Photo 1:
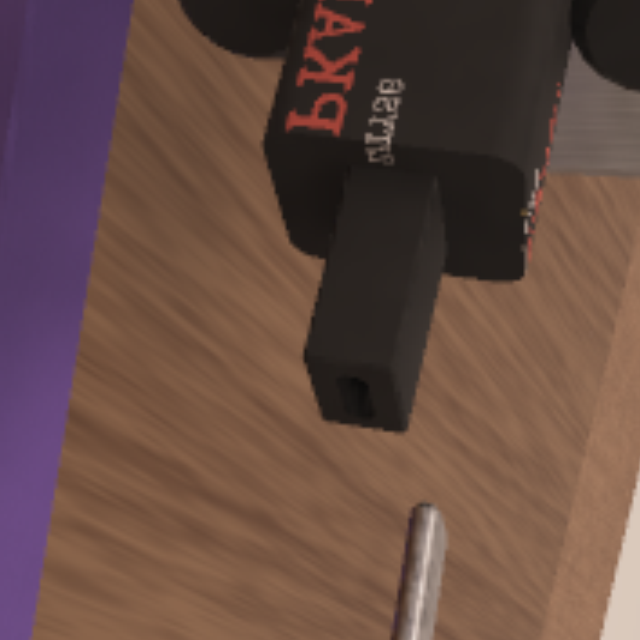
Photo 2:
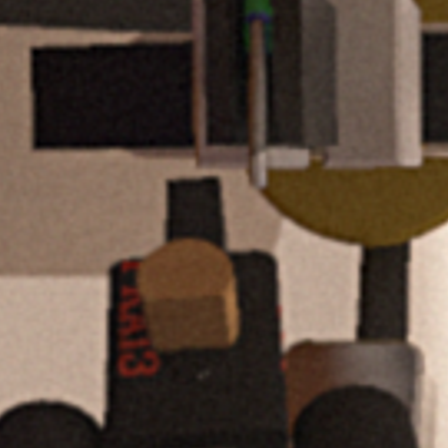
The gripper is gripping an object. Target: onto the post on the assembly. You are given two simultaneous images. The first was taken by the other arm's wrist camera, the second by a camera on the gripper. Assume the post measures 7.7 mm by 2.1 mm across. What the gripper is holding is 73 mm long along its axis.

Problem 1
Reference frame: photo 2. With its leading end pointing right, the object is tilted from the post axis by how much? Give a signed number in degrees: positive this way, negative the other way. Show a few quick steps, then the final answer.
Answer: Leading end at [197, 209]
30 mm back along its center line: [200, 410]
If it were straight, that would be at [186, 414]
The difference has a component of 14.5 px right
At about 9.04 px/mm, that's 14.5 / 9.04 = 1.6 mm
Its back end leans asin(1.6 / 30) = 3° that way, so its leading end points left
So: -3
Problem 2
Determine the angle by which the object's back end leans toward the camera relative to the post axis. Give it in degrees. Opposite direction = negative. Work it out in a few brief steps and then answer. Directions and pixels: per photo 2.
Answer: Leading end at [197, 209]
30 mm back along its center line: [200, 410]
If it were straight, that would be at [186, 414]
The difference has a component of 3.8 px toward the camera
At about 4.84 px/mm, that's 3.8 / 4.84 = 0.8 mm
Its back end leans asin(0.8 / 30) = 2° that way, so its leading end points away from the camera
So: 2
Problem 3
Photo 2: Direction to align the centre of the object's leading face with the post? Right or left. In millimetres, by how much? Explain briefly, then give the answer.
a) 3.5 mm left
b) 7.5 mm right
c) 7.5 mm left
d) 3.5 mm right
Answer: Leading end at [197, 209], post at [256, 172]
Gap along the axis ≈ 9.8 mm
Pushed straight on, it lands at [200, 152]
Its miss has a component of 57.2 px left
Scale that way ≈ 7.58 px/mm
Offset = 57.2 / 7.58 = 7.5 mm
So: b
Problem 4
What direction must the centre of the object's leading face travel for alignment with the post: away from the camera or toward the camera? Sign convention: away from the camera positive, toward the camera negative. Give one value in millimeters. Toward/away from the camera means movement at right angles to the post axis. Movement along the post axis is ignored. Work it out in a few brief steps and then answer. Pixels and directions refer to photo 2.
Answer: Photo 2: leading end at [197, 209], post at [256, 172]
Photo 1: leading end at [356, 398], post at [430, 517]
Let g be the gap along the axis, d the offset away from photo 2's camera, and s the offset to the right in photo 2
s ≈ -7.5 mm
In photo 2 it looks 4.8 mm out along the axis: 0.74 g + 0.68 d + 0.02 s = 4.8
In photo 1 it looks 8.0 mm out along the axis: 0.96 g + 0.29 d + 0.06 s = 8.0
Solving: g = 9.8 mm, d = -3.4 mm
So: 3.4
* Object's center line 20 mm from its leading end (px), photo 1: [410, 162]
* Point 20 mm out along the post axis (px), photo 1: [469, 257]
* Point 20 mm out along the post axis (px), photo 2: [254, 292]
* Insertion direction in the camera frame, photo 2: [0.01, -0.76, 0.65]
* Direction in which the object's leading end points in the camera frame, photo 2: [-0.04, -0.74, 0.67]
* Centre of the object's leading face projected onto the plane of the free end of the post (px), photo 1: [335, 523]
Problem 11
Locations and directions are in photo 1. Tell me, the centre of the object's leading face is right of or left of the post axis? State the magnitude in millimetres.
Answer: Left, 6.6 mm
